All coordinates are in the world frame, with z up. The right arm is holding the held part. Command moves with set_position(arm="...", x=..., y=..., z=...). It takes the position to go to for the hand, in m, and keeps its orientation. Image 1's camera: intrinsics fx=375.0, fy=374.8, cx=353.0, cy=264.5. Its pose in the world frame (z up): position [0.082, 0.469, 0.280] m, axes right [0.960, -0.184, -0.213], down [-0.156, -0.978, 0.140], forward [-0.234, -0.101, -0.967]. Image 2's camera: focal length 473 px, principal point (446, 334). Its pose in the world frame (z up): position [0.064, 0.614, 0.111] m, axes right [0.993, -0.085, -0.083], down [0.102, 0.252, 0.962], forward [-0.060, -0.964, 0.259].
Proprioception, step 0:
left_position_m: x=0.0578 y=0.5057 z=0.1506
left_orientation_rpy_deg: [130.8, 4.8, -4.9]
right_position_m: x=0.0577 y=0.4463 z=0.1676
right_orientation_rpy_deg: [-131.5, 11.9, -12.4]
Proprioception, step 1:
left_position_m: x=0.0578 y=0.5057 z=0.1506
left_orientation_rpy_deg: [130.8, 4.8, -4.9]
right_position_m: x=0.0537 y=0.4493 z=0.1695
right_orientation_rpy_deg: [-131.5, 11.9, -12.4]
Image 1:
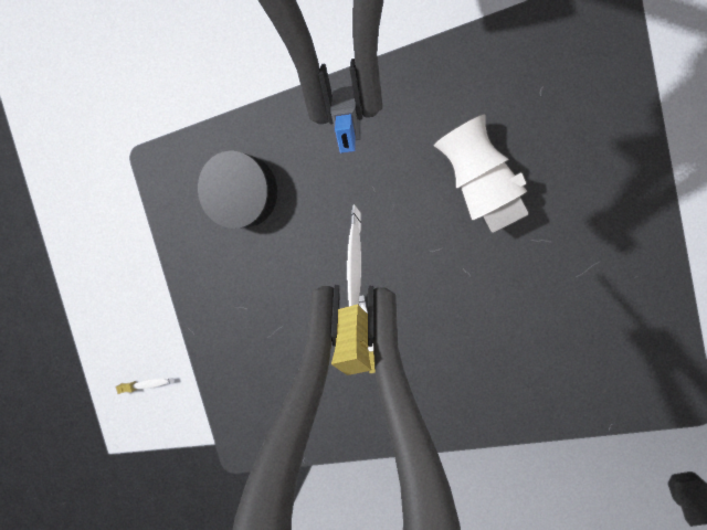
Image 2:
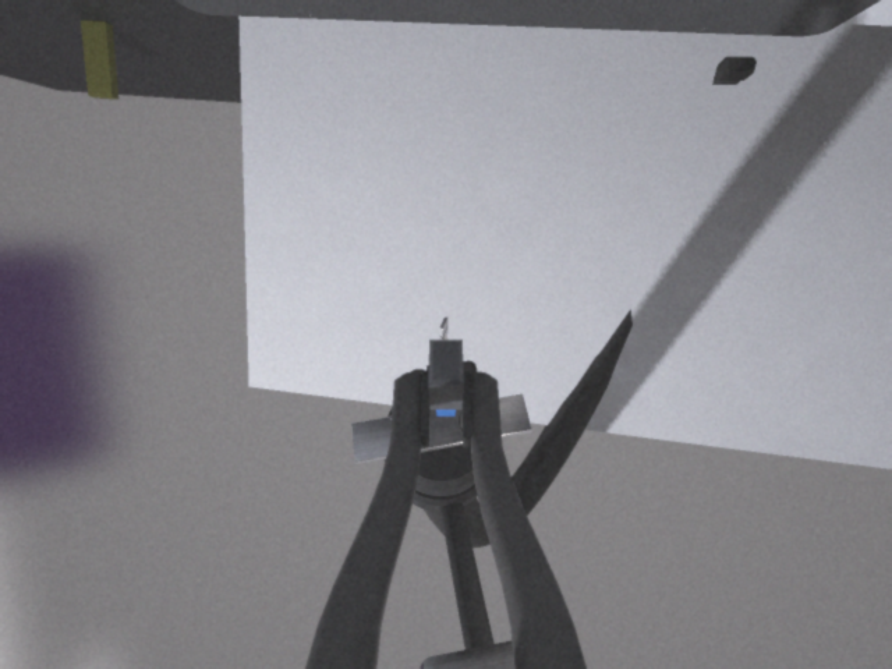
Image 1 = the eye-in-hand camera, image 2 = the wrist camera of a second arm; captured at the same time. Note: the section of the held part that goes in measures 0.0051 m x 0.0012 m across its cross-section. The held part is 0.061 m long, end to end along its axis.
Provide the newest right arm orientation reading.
[-131.5, 11.9, -12.4]

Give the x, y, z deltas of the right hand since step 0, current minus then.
x=-0.0040 y=0.0030 z=0.0019

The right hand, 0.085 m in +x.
set_position(arm="right", x=0.1387, y=0.4493, z=0.1695)
